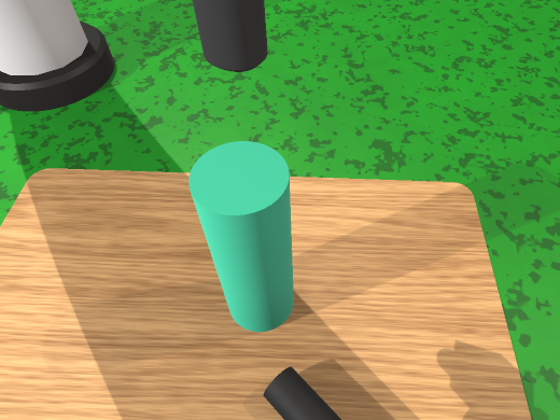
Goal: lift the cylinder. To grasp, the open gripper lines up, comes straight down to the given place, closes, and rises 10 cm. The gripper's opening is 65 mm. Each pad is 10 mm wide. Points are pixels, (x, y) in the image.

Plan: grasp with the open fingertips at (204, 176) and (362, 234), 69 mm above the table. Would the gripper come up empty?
No
